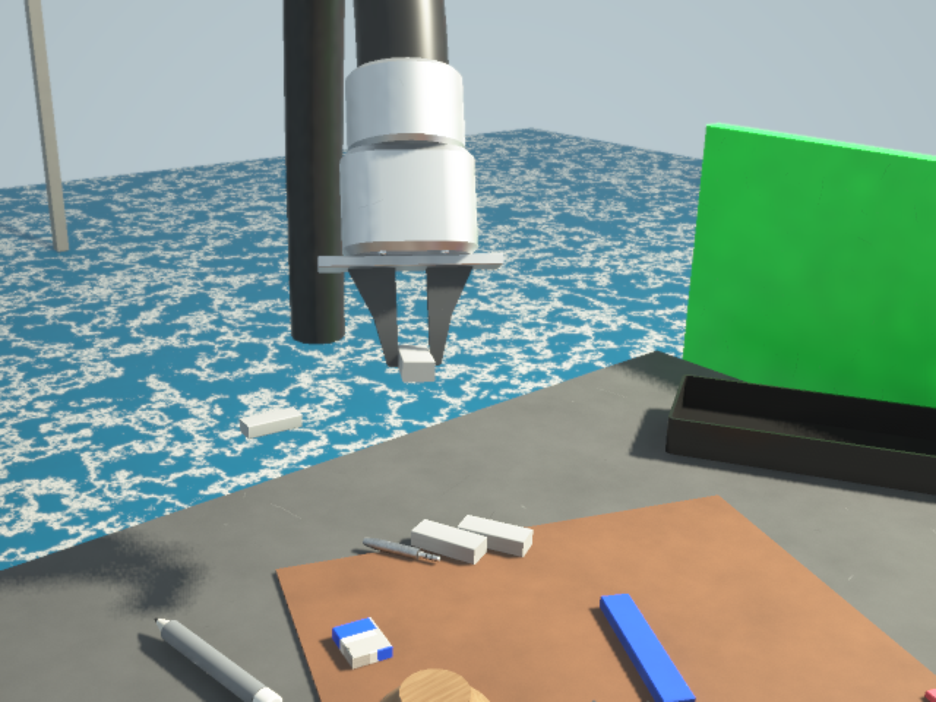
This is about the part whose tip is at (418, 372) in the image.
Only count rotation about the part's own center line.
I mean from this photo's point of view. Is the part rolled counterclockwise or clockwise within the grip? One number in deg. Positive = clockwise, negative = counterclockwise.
1
